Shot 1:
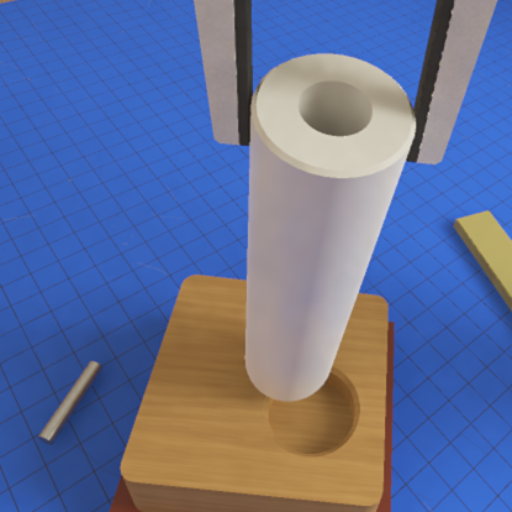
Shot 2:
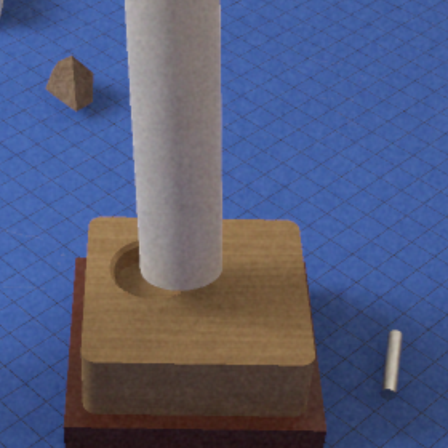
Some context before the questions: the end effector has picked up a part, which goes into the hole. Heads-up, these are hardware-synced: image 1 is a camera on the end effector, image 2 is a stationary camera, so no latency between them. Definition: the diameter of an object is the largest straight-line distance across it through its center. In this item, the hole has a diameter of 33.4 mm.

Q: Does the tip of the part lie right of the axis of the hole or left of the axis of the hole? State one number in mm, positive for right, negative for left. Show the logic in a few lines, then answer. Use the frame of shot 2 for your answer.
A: Tip at (181, 267), hole at (153, 268)
Gap along the axis ≈ 12.4 mm
Pushed straight in, it lands at (180, 289)
Its miss has a component of 27.4 px right
Scale that way ≈ 2.43 px/mm
Offset = 27.4 / 2.43 = 11.3 mm
So: 11.3
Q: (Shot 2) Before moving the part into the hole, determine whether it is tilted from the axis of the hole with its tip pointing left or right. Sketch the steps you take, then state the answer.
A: Tip at (181, 267)
50 mm back along its center line: (177, 156)
If it were straight, that would be at (186, 167)
The difference has a component of 9.0 px left
At about 2.68 px/mm, that's 9.0 / 2.68 = 3.4 mm
Its back end leans asin(3.4 / 50) = 4° that way, so its tip points right
So: right
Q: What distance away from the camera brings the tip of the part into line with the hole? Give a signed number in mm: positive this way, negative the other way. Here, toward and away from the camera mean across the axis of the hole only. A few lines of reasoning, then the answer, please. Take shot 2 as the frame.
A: Shot 2: tip at (181, 267), hole at (153, 268)
Shot 1: tip at (289, 356), hole at (312, 406)
Let g be the gap along the axis, d the offset away from shot 2's camera, and s the offset to the right in shot 2
s ≈ 11.3 mm
In shot 2 it looks 0.7 mm out along the axis: 0.74 g + 0.68 d - 0.01 s = 0.7
In shot 1 it looks 16.7 mm out along the axis: 0.42 g - 0.91 d + 0.03 s = 16.7
Solving: g = 12.4 mm, d = -12.3 mm
So: 12.3
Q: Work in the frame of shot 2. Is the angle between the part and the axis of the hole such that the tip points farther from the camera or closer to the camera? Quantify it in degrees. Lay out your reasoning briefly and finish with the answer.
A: Tip at (181, 267)
50 mm back along its center line: (177, 156)
If it were straight, that would be at (186, 167)
The difference has a component of 12.9 px farther from the camera
At about 1.65 px/mm, that's 12.9 / 1.65 = 7.8 mm
Its back end leans asin(7.8 / 50) = 9° that way, so its tip points closer to the camera
So: closer, 9°
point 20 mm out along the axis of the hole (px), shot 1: (314, 381)
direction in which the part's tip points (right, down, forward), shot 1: [-0.16, 0.60, 0.78]
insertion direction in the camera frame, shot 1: [-0.11, 0.73, 0.68]
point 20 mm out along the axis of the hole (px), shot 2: (154, 231)
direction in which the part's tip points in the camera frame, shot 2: [0.04, 0.80, 0.60]
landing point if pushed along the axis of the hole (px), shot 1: (288, 372)
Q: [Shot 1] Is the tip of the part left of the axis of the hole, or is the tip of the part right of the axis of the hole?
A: left
